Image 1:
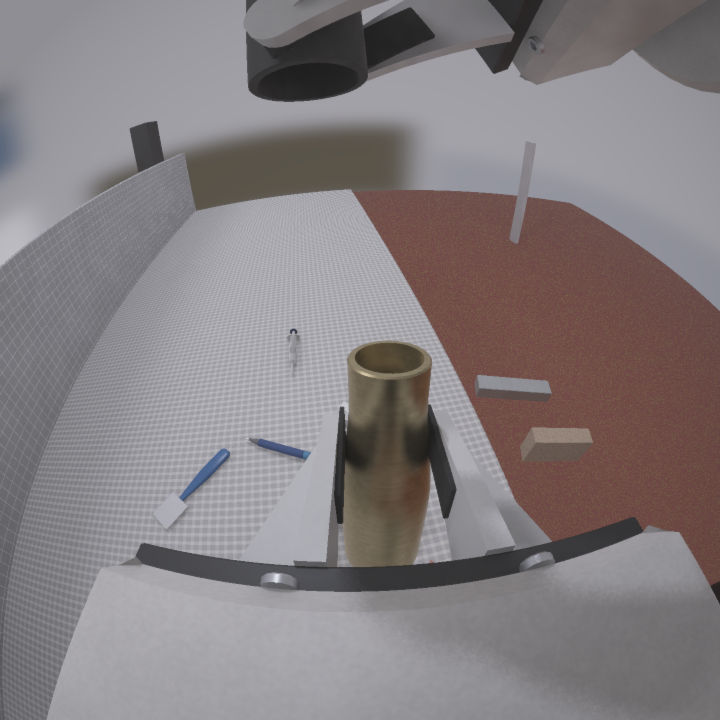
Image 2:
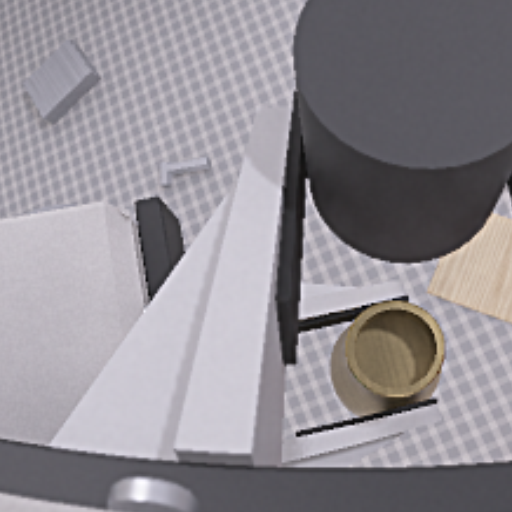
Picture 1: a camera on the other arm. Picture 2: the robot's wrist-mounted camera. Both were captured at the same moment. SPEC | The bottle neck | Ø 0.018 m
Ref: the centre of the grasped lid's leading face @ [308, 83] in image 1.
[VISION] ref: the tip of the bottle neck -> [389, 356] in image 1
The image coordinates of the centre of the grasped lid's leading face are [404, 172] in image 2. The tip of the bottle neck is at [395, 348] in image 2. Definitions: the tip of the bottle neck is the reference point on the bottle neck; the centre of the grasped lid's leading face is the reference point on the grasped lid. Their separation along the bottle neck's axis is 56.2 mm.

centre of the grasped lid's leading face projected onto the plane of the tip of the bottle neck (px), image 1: [320, 354]
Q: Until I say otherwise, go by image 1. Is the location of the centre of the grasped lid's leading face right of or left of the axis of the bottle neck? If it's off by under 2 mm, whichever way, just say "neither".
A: left
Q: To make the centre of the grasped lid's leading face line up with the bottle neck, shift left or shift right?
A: right
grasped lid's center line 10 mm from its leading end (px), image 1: [305, 42]
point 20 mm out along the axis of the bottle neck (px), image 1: [391, 261]
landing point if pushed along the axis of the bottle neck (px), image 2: [384, 269]
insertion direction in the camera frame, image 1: [0.02, 0.89, 0.45]
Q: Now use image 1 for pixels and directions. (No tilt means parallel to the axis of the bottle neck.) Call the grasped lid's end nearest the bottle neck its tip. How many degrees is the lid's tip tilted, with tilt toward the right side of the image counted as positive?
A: 3°
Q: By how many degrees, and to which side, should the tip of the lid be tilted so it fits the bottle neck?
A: 3° to the left
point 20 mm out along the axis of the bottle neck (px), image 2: [402, 335]
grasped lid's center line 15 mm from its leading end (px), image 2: [414, 114]
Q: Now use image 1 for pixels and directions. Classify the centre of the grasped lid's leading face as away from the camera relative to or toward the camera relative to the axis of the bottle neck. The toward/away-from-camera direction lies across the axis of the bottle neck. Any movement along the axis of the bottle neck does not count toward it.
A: away
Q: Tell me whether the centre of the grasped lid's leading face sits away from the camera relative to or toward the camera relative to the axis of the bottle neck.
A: away
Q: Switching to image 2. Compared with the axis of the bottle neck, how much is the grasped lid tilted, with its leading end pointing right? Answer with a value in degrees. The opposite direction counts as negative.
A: 0
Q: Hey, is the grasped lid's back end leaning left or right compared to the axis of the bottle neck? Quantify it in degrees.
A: 0°
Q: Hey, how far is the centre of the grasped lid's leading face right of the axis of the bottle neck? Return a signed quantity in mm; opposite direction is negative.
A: -2
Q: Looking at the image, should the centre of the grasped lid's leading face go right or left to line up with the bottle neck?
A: right
